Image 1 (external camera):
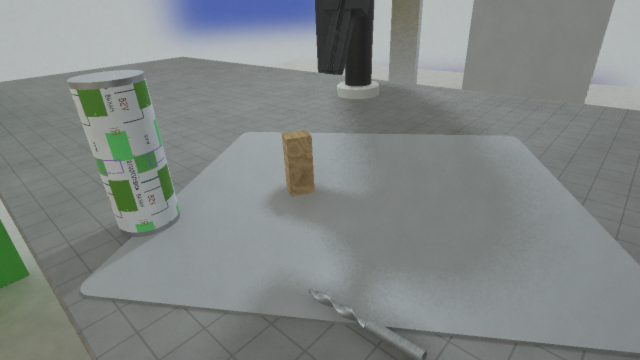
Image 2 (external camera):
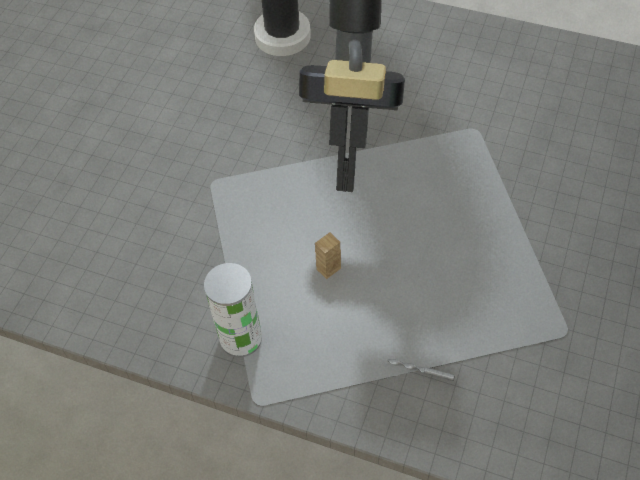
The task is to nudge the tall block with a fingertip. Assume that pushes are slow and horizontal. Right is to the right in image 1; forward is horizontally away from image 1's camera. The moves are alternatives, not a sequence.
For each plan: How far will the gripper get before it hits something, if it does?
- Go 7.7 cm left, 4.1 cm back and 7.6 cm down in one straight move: About 7.6 cm
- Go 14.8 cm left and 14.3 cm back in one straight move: All the way
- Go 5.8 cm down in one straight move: All the way
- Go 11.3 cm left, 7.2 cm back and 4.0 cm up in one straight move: All the way
